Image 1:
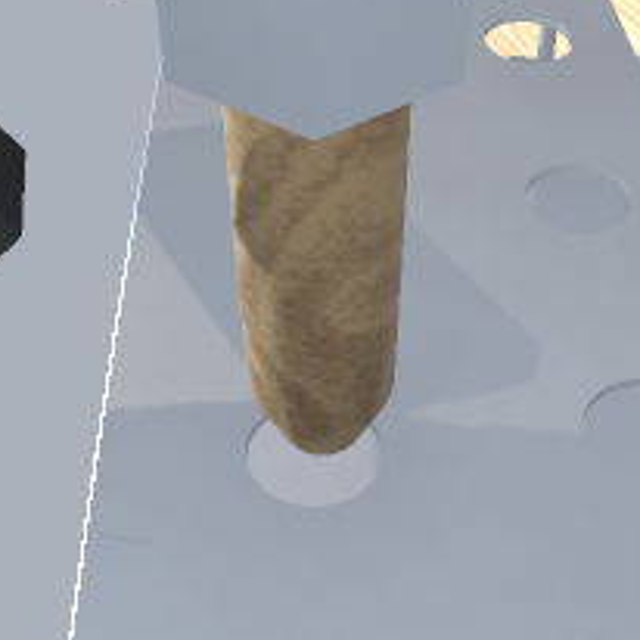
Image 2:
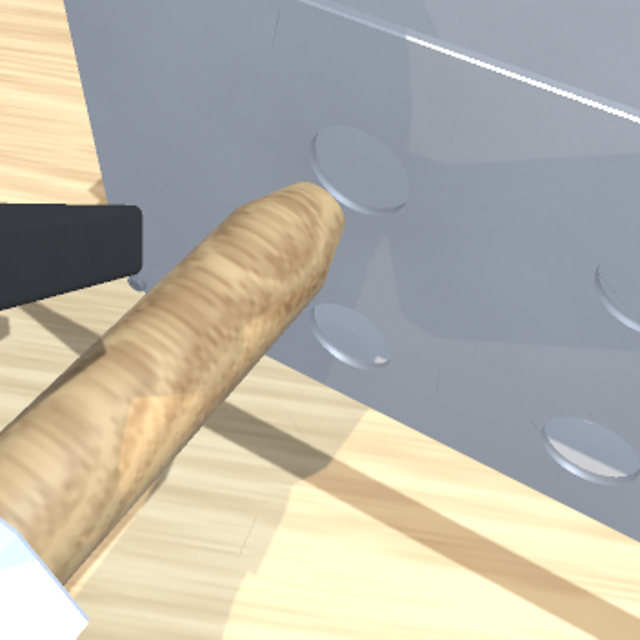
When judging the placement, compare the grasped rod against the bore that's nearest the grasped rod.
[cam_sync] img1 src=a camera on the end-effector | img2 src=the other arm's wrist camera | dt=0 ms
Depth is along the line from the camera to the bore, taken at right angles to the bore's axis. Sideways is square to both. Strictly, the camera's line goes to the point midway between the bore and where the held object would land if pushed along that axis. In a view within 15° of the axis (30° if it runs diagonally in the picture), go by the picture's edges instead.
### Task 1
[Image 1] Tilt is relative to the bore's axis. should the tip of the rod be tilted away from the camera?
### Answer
no

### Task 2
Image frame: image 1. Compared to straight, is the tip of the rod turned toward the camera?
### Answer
No

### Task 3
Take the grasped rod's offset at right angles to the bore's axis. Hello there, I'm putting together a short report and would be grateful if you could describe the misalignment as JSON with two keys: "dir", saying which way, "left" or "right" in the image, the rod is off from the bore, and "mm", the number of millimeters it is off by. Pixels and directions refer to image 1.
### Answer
{"dir": "right", "mm": 1.2}

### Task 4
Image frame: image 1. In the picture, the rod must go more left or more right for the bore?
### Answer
More left

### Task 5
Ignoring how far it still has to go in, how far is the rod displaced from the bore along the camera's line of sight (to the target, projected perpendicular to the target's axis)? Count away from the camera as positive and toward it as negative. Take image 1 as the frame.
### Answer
-2.3 mm

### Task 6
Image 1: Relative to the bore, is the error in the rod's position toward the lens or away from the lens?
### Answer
Toward the lens

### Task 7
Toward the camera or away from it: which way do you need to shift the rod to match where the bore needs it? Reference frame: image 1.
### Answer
Away
